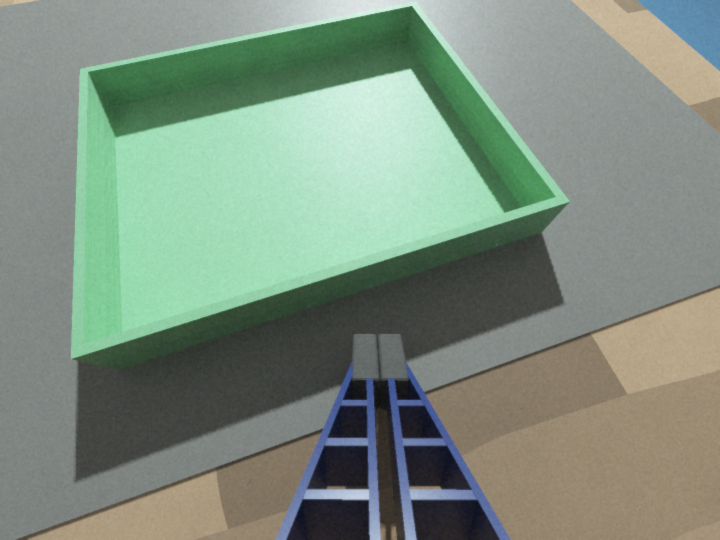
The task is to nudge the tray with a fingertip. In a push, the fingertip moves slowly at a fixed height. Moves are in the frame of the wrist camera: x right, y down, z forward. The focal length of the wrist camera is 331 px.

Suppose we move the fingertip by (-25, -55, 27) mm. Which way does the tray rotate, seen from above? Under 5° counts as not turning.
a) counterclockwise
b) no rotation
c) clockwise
b
